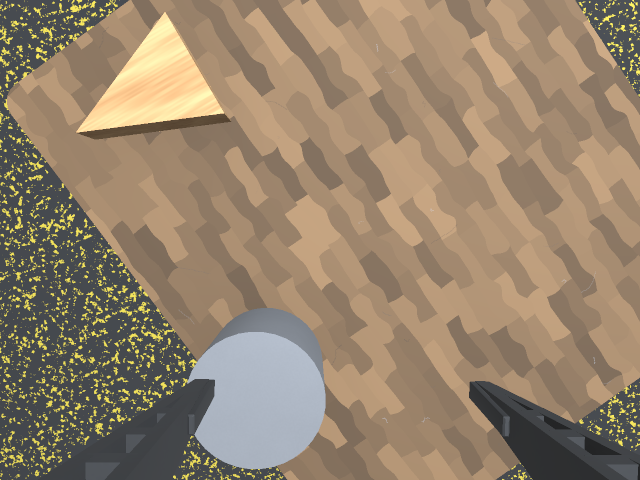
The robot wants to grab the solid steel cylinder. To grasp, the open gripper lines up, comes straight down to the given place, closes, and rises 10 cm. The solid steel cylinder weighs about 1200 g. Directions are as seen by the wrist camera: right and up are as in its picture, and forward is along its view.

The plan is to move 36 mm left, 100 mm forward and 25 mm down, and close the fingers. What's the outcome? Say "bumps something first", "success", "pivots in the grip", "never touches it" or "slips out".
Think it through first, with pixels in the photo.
Open fingertips: (187, 373) and (332, 374)
Their height above the table: 27 mm
Way in: clear.
The fingers overlap it by 25 mm from their tips.
Width at the pads: 61 mm
Once gripped, the pads press on it head-on.
Weight: about 1200 g
Center of mass: (261, 380), 4 mm horizontally from the middle of where it's gripped
The pads can hold that.
Answer: success

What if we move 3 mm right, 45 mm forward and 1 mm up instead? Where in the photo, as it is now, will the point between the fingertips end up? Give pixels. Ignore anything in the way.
(345, 347)

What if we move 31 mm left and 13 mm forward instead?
(241, 375)

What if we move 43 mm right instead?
(494, 388)

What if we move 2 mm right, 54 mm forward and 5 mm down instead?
(340, 359)

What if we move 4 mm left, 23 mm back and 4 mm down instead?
(332, 434)

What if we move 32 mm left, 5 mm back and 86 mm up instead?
(226, 78)

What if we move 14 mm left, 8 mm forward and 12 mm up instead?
(294, 340)
